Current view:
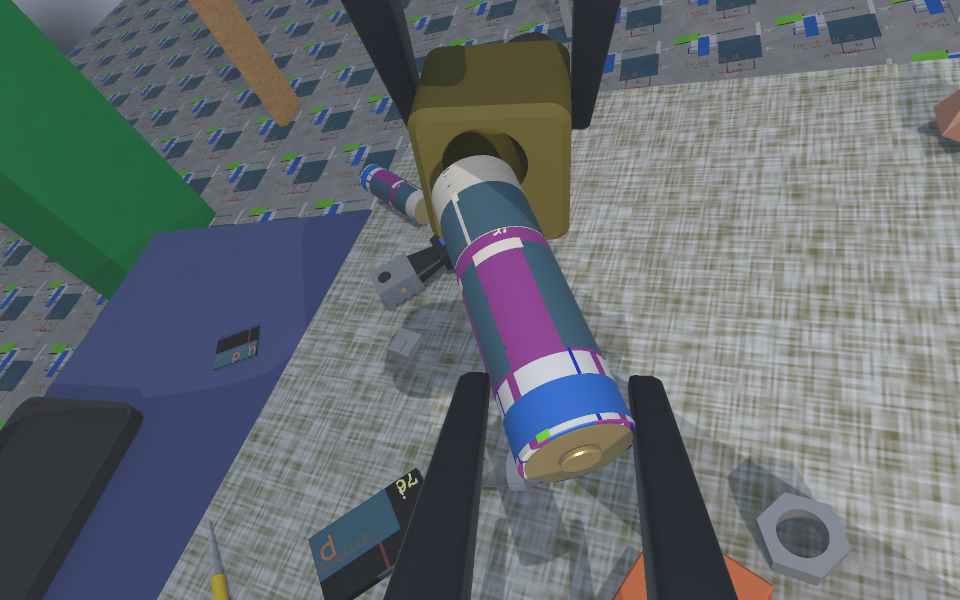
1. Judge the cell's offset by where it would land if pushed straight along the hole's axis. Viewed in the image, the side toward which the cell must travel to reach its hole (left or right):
Right
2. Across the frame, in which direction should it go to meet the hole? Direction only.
right
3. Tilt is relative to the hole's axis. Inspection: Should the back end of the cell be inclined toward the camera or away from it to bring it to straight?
The back end should be inclined 3.8° away from the camera.
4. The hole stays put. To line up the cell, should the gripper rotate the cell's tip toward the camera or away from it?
Rotate the tip 3.8° toward the camera.
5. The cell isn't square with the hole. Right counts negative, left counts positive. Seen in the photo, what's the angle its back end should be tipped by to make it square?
19.4°
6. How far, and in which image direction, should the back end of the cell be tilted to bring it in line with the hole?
19.4° to the left
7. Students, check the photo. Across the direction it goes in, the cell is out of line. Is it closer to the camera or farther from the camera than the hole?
Farther
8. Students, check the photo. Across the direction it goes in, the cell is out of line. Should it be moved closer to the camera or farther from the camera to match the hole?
Closer
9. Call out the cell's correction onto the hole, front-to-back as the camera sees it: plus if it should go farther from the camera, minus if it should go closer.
-1 mm
